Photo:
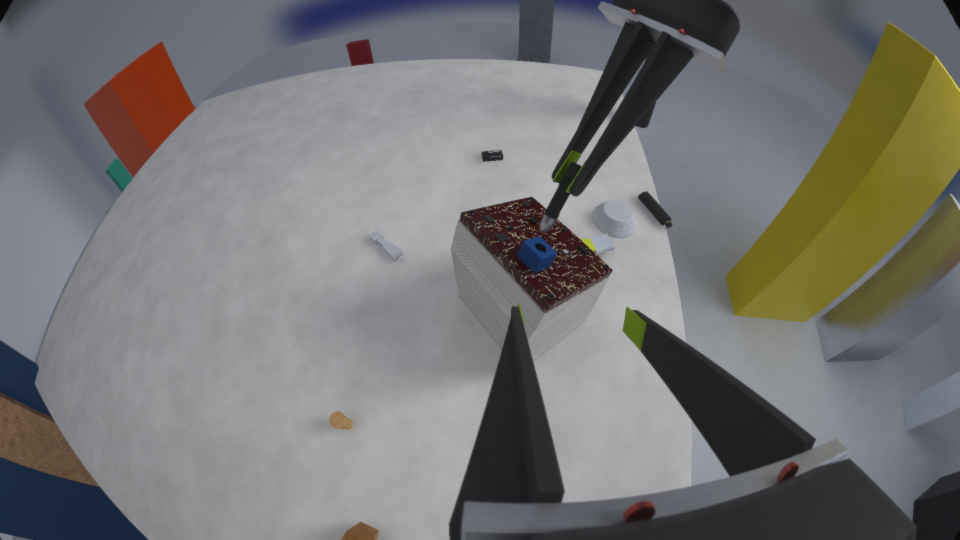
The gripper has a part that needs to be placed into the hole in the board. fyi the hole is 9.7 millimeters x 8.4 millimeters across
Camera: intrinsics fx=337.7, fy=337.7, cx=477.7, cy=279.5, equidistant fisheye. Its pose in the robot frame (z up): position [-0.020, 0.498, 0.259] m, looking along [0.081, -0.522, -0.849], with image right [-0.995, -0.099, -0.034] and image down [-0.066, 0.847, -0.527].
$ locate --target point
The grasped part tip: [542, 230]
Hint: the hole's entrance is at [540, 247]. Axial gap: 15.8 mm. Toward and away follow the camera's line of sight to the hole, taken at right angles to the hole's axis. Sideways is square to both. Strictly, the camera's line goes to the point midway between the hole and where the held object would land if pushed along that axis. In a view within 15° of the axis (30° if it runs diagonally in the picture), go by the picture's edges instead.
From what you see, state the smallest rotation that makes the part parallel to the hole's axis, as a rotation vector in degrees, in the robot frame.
[-6, 6, 0]
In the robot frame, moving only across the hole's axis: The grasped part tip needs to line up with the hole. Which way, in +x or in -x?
-x
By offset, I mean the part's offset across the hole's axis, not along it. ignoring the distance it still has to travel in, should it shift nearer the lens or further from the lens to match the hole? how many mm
further from the lens, 3 mm
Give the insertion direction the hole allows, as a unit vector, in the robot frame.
[0.25, 0.22, -0.94]
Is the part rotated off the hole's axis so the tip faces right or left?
left
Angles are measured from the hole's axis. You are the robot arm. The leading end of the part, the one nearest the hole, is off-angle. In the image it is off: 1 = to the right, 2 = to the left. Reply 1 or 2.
2
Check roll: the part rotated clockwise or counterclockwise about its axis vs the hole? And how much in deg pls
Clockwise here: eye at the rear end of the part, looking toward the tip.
Unclear from this view: somewhere between 7 deg counterclockwise and 39 deg counterclockwise. A closer look or another angle would help.
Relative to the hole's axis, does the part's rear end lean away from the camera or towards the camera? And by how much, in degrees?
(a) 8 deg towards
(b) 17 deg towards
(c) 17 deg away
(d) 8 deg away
d
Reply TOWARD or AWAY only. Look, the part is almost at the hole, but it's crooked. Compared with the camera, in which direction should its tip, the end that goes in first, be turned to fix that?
AWAY
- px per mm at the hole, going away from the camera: 0.8
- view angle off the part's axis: 65 deg
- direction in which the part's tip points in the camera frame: [-0.34, 0.72, 0.61]
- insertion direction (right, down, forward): [-0.24, 0.67, 0.71]
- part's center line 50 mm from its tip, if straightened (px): [570, 169]
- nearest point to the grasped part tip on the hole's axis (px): [548, 230]
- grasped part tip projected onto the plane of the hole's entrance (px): [534, 246]
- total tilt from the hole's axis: 9 deg
